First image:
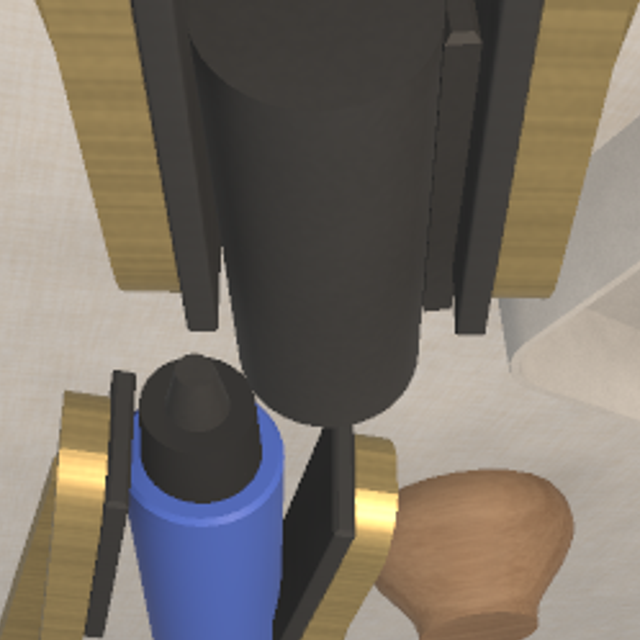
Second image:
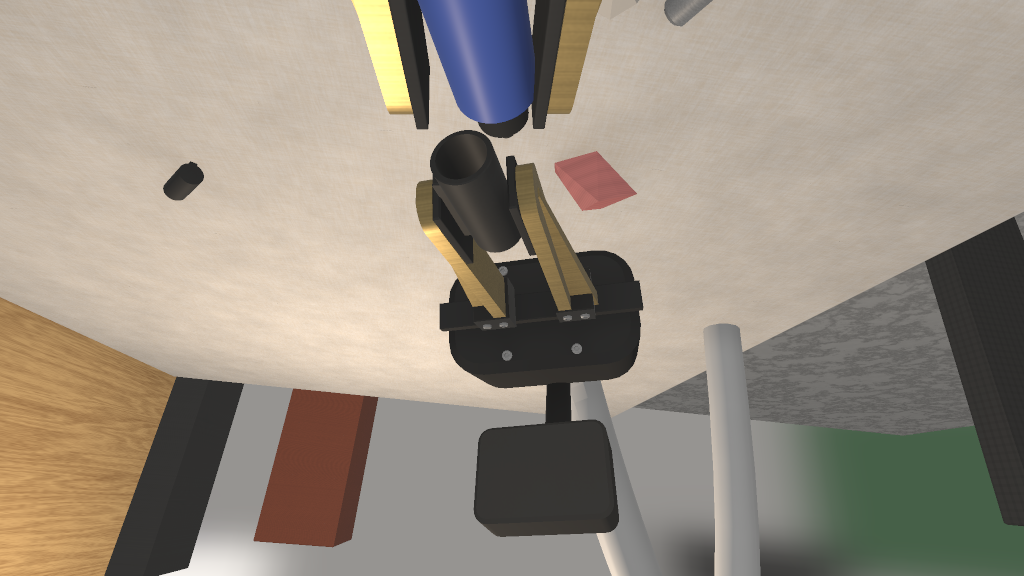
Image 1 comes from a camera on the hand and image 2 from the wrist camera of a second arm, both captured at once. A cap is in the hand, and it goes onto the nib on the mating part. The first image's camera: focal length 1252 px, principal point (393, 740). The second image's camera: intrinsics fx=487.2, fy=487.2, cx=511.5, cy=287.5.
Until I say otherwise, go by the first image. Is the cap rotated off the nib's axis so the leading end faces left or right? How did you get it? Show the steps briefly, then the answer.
Leading end at (329, 350)
30 mm back along its center line: (319, 101)
If it were straight, that would be at (350, 82)
The difference has a component of 31.1 px left
At about 14.13 px/mm, that's 31.1 / 14.13 = 2.2 mm
Its back end leans asin(2.2 / 30) = 4° that way, so its leading end points right
=> Right
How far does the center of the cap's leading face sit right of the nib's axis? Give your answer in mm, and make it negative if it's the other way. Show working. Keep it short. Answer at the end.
Leading end at (329, 350), nib at (194, 370)
Gap along the axis ≈ 5.6 mm
Pushed straight on, it lands at (326, 386)
Its miss has a component of 131.3 px right
Scale that way ≈ 10.33 px/mm
Offset = 131.3 / 10.33 = 12.7 mm
=> 12.7
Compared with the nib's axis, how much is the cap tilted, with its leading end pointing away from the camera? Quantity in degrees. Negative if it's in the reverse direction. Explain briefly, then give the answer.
Leading end at (329, 350)
30 mm back along its center line: (319, 101)
If it were straight, that would be at (350, 82)
The difference has a component of 18.8 px towards the camera
At about 10.76 px/mm, that's 18.8 / 10.76 = 1.7 mm
Its back end leans asin(1.7 / 30) = 3° that way, so its leading end points away from the camera
=> 3
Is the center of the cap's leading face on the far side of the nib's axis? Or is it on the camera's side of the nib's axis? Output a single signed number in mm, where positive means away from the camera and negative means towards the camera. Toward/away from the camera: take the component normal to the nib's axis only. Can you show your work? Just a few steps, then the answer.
The first image: leading end at (329, 350), nib at (194, 370)
The second image: leading end at (460, 156), nib at (507, 131)
Let g be the gap along the axis, d the offset away from the first image's camera, and s the offset to the right in the first image
s ≈ 12.7 mm
In the first image it looks 1.3 mm out along the axis: 0.59 g + 0.8 d - 0.07 s = 1.3
In the second image it looks 2.8 mm out along the axis: 0.62 g - 0.77 d - 0.14 s = 2.8
Solving: g = 5.6 mm, d = -1.4 mm
=> -1.4
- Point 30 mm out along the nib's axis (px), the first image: (174, 121)
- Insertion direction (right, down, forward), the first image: [-0.10, 0.34, 0.93]
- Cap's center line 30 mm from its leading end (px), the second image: (492, 216)
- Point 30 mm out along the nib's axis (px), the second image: (523, 195)
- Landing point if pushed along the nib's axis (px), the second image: (455, 142)
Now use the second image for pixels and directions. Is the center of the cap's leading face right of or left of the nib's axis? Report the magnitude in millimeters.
Left, 12.6 mm
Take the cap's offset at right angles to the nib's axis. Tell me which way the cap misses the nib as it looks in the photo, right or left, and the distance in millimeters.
Left, 12.6 millimeters
